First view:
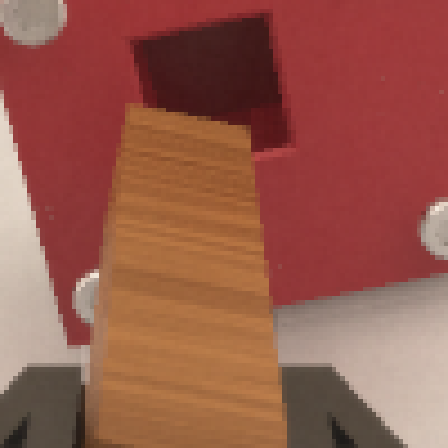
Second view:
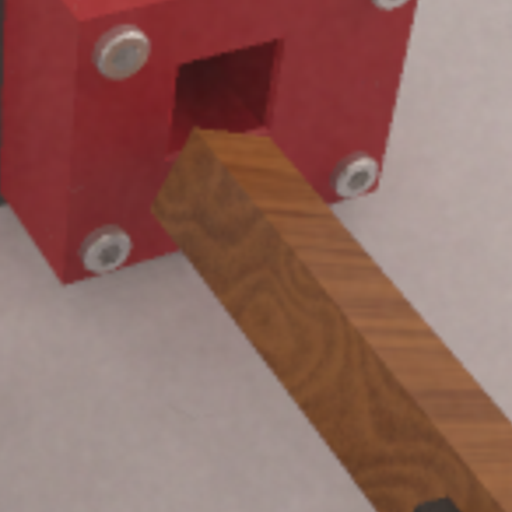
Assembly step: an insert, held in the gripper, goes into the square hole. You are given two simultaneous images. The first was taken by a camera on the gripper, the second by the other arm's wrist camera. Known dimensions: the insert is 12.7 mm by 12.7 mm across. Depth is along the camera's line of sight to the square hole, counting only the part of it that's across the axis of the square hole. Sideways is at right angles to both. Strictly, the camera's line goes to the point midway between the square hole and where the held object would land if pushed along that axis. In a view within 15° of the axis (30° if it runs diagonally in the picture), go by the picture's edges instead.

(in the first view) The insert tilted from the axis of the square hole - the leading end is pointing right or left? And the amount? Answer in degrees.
0 deg
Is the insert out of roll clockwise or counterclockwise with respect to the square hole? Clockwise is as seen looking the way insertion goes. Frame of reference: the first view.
clockwise
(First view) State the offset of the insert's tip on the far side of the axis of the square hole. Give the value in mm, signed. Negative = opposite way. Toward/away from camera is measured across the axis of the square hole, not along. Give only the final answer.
6
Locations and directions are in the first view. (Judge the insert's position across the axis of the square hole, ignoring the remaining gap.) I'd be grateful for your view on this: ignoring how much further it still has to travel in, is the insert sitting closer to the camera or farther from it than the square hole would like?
farther
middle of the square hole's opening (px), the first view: [211, 96]
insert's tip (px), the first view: [176, 173]
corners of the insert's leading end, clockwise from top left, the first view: [128, 103], [248, 128], [221, 241], [105, 218]
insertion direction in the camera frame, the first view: [0.00, -0.44, 0.90]
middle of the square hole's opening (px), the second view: [224, 100]
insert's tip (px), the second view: [209, 173]
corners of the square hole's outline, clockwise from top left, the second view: [180, 68], [279, 42], [266, 130], [170, 157]
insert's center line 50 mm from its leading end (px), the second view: [430, 449]
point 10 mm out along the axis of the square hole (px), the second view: [263, 146]
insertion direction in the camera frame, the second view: [-0.45, -0.63, 0.64]
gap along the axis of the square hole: 6 mm
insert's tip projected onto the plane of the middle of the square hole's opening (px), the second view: [186, 143]
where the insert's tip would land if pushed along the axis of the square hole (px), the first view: [176, 155]
